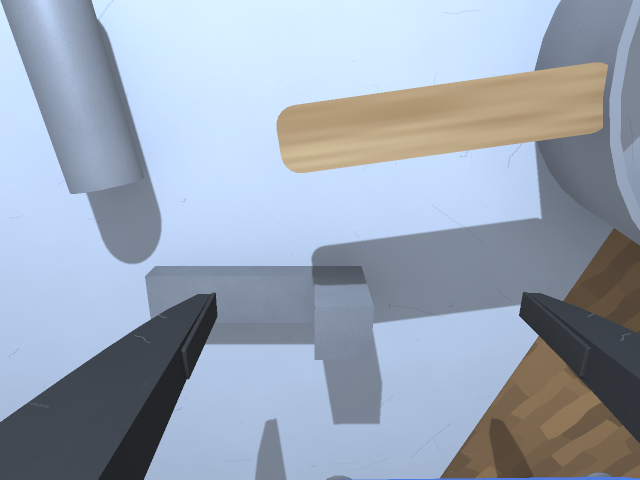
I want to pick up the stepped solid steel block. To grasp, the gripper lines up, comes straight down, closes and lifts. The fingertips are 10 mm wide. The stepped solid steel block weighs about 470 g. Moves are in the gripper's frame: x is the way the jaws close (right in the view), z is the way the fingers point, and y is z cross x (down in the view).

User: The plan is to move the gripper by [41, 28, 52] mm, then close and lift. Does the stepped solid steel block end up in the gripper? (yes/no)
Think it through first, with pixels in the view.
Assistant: Open fingertips: [326, 306] and [542, 306]
Their height above the table: 18 mm
Way in: a finger hits the stepped solid steel block at [325, 327].
Answer: no

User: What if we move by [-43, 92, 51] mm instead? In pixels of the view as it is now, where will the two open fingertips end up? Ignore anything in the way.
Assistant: [171, 413] and [371, 411]

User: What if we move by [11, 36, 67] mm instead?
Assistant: [269, 308] and [470, 307]
